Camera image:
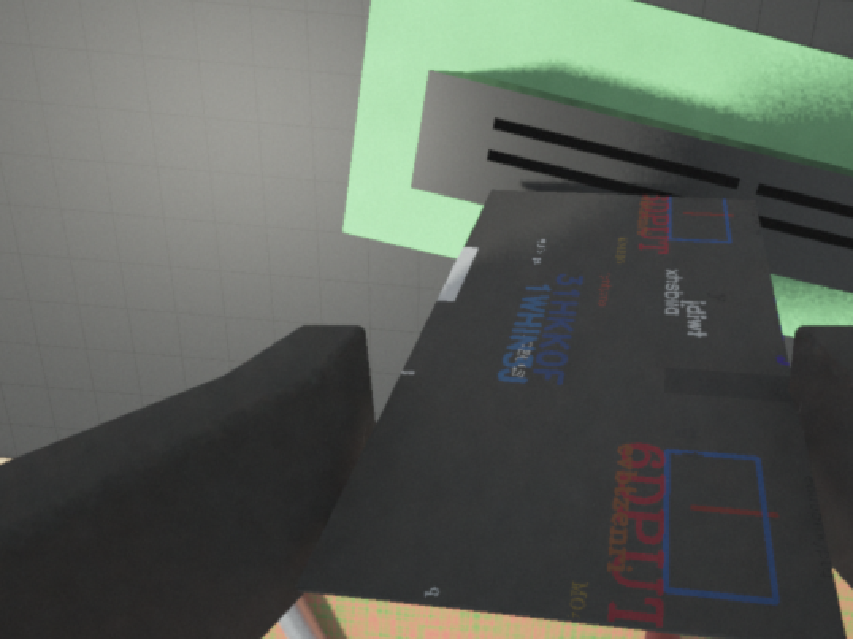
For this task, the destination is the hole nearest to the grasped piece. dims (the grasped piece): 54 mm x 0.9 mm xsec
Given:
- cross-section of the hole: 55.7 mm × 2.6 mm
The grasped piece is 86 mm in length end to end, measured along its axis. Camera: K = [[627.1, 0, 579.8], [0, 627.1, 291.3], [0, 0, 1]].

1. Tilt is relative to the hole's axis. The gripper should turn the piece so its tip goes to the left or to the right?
So the tip goes to the left.

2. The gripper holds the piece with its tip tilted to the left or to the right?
The tip is tilted to the right.

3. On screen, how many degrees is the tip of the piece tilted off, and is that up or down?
18°, up

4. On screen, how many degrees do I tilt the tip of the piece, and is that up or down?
18°, down

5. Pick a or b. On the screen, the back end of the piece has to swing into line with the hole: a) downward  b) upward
b

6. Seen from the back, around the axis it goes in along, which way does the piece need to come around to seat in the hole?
Clockwise

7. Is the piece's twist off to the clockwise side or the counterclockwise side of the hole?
counterclockwise

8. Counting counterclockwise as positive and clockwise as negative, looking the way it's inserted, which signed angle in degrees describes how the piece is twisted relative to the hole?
14°

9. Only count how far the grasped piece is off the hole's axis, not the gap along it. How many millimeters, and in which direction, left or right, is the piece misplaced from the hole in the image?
2 mm, right

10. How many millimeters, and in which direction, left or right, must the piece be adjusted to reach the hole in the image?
2 mm, left

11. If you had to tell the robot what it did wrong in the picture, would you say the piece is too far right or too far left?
I'd say it's too far right.
